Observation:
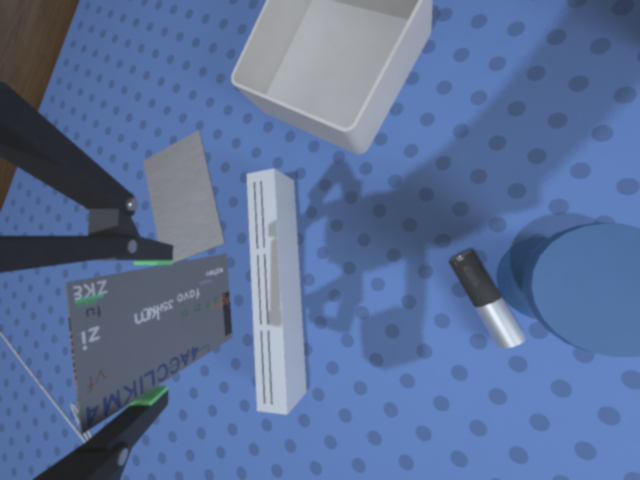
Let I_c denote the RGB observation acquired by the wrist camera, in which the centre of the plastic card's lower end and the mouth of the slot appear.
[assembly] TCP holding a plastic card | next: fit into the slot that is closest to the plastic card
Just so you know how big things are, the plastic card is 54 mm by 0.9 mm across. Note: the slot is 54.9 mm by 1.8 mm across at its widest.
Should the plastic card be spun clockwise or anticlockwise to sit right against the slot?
anticlockwise
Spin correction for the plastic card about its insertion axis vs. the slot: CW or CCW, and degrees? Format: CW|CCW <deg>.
CCW 4
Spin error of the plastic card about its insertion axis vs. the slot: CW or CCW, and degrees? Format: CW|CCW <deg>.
CW 4
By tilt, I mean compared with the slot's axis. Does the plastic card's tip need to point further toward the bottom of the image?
Yes
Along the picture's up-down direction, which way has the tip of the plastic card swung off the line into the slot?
Upward
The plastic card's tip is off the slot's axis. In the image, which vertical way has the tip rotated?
Up
